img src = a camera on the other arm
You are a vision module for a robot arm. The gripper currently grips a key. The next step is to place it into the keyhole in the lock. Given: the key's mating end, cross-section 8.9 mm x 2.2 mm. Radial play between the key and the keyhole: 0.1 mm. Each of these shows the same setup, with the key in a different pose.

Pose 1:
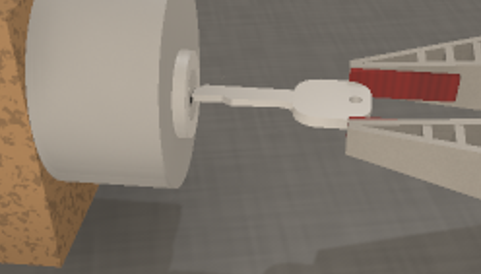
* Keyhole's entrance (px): [192, 94]
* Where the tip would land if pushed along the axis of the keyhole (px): [192, 94]
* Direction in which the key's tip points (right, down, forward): [-1.00, -0.07, 0.05]

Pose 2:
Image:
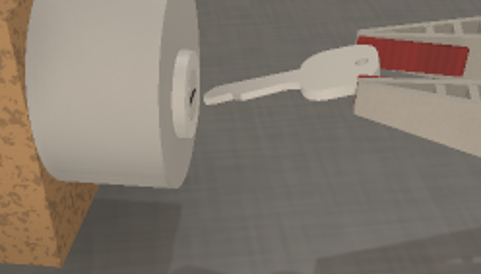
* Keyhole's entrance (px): [192, 94]
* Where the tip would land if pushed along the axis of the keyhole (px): [194, 98]
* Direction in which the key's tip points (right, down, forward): [-0.96, 0.14, 0.24]

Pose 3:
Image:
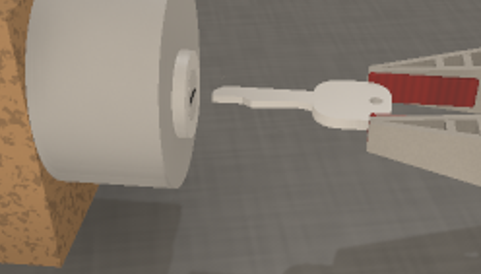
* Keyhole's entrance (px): [192, 94]
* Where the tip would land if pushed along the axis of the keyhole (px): [192, 94]
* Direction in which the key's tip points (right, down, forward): [-1.00, -0.07, 0.05]

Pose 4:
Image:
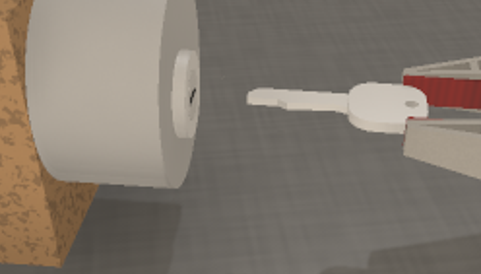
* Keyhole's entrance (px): [192, 94]
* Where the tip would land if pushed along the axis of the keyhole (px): [192, 94]
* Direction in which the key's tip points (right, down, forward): [-1.00, -0.08, 0.05]

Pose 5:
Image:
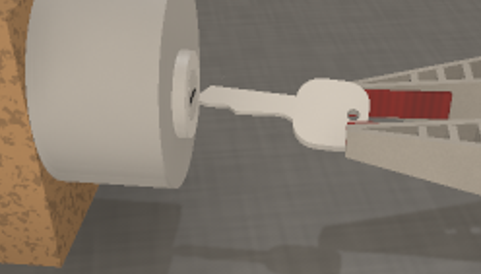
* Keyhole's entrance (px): [192, 94]
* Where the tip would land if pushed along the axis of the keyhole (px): [199, 98]
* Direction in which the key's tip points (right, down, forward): [-0.99, -0.13, 0.05]
